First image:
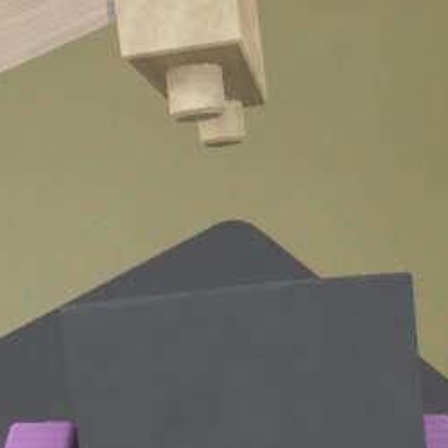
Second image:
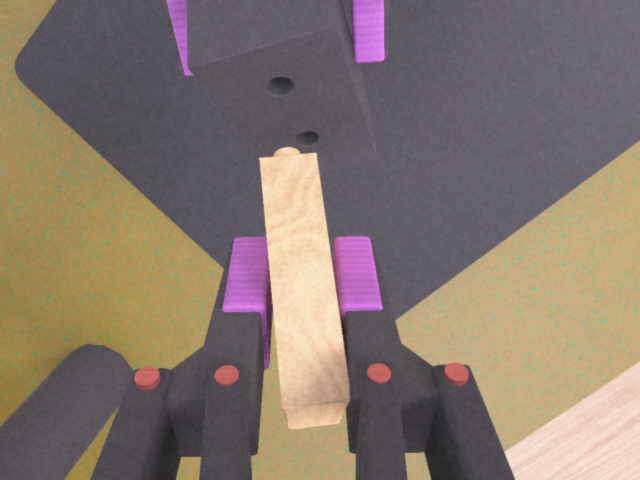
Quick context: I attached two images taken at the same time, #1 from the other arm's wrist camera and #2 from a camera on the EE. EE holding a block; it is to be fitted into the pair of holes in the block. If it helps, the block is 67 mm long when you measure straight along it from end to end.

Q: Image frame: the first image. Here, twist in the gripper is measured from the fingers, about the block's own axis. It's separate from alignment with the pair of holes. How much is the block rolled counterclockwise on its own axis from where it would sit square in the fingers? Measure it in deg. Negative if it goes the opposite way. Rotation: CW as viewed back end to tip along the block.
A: +0.4
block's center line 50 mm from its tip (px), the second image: (307, 347)
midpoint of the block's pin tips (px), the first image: (212, 132)
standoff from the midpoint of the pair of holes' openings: 22.1 mm
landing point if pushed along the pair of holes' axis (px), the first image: (230, 289)
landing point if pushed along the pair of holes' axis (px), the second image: (282, 118)
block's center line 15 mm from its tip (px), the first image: (198, 21)
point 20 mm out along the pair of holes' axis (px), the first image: (185, 149)
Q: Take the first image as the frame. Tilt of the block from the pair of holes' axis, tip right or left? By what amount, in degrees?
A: right, 0.8°
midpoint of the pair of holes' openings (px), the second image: (294, 115)
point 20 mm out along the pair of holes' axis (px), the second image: (301, 170)
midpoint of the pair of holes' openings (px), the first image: (202, 292)
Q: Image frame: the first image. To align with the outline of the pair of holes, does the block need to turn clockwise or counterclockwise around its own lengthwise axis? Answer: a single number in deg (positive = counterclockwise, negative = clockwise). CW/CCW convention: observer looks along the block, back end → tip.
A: +16.3
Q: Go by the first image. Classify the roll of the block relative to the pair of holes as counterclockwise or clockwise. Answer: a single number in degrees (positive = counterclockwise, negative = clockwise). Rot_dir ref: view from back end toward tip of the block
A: -16.3
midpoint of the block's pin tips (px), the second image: (288, 179)
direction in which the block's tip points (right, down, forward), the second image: [-0.12, -0.90, 0.41]
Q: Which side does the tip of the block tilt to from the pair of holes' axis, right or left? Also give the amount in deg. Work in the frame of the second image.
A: left, 0.7°
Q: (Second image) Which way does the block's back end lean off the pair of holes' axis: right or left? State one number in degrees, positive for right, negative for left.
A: +0.7
